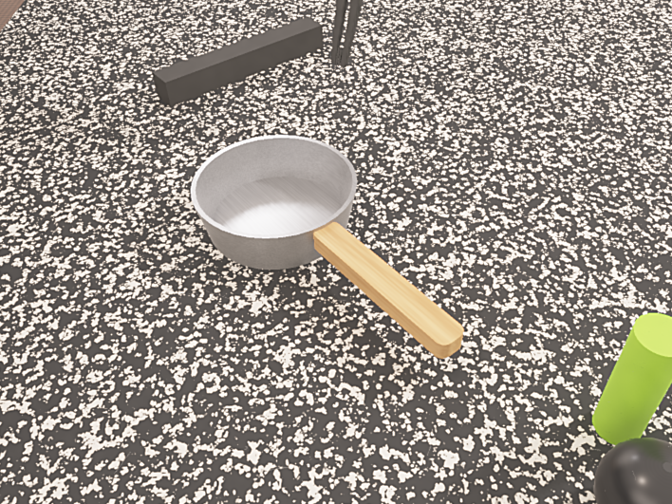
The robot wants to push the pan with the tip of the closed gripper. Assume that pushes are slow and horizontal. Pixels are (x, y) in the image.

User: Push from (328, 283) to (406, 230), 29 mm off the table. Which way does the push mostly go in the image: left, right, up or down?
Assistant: right

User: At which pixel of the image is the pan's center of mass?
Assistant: (285, 213)

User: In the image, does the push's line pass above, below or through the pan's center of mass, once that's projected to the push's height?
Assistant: Below it

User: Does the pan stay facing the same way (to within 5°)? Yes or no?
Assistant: No
